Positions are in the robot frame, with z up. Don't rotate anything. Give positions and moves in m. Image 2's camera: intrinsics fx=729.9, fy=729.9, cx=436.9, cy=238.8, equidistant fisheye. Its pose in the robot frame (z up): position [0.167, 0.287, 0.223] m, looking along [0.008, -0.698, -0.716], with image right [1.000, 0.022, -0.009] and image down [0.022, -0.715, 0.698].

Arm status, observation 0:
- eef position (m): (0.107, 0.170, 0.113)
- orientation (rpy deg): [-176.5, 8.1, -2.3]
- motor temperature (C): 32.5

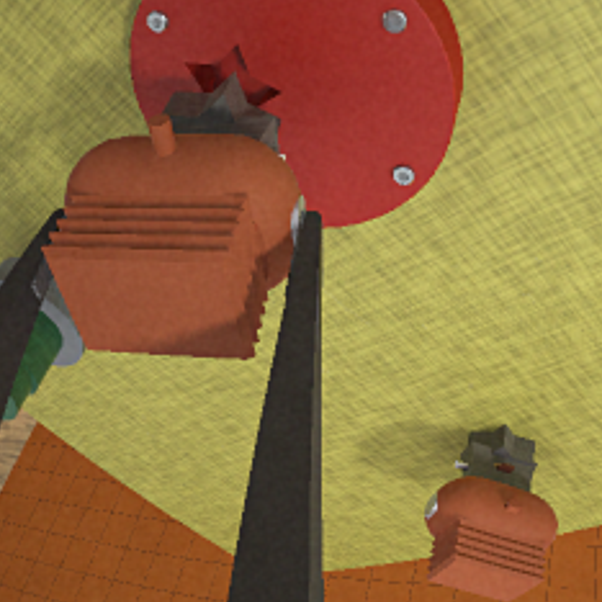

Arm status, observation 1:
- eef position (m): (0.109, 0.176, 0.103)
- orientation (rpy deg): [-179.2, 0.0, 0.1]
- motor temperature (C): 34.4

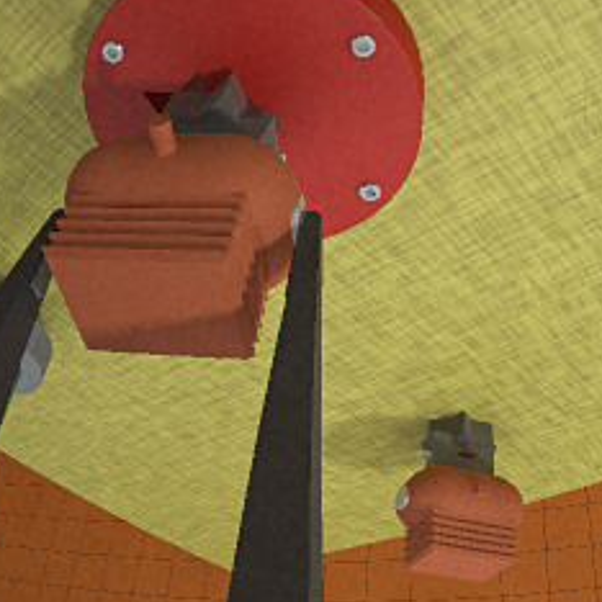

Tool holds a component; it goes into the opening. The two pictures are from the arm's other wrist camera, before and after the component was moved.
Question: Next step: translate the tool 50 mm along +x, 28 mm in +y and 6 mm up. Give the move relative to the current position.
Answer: (0.050, 0.028, 0.006)
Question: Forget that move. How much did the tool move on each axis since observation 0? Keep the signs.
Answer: (0.002, 0.006, -0.010)
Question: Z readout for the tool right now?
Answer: 0.103
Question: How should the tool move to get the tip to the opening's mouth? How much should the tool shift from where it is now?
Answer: (-0.012, -0.002, -0.003)
